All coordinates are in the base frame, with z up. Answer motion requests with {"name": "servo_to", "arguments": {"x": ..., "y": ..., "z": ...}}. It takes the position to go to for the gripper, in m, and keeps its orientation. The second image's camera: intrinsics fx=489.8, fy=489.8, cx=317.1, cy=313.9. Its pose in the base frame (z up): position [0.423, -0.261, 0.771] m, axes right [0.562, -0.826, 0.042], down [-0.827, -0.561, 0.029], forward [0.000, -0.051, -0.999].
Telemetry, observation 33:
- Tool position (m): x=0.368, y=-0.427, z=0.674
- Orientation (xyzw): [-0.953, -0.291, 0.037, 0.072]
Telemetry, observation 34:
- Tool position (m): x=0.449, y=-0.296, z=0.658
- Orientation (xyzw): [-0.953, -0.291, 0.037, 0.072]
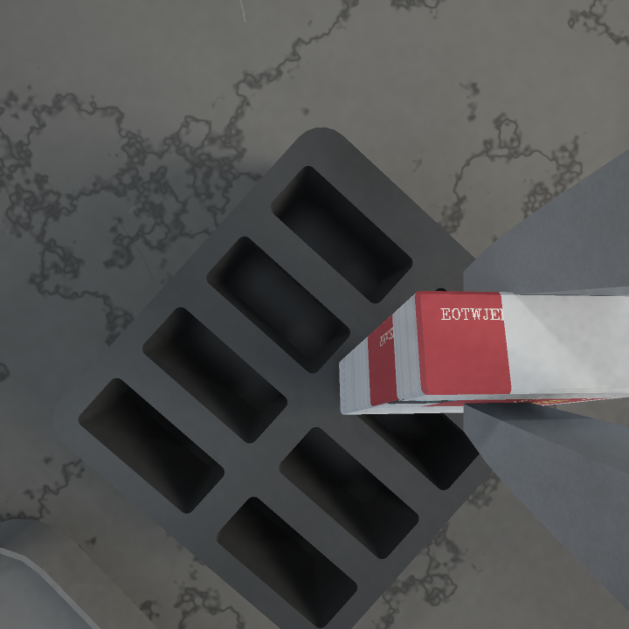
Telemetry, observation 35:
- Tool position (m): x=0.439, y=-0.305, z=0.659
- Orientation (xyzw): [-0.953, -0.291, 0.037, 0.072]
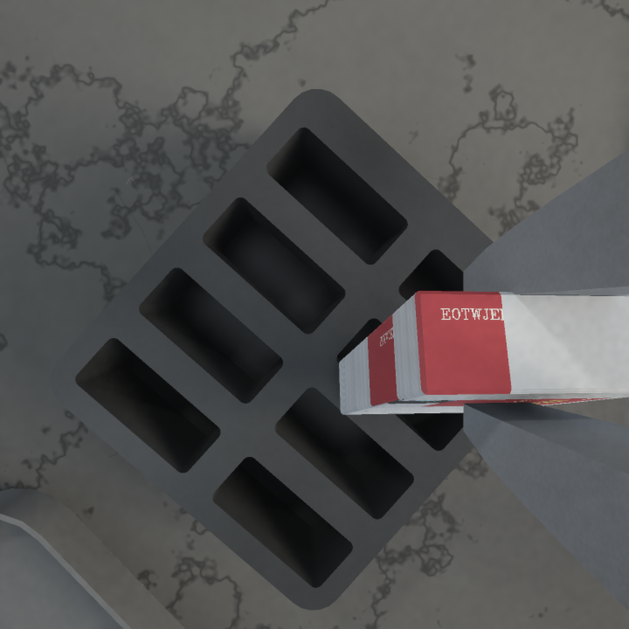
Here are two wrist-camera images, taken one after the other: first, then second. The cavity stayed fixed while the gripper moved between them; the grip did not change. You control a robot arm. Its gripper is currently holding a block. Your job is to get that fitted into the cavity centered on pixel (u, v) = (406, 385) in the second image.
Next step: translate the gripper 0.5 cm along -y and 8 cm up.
{"name": "servo_to", "arguments": {"x": 0.439, "y": -0.310, "z": 0.739}}

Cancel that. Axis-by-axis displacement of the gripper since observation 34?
x=-0.010, y=-0.009, z=0.001
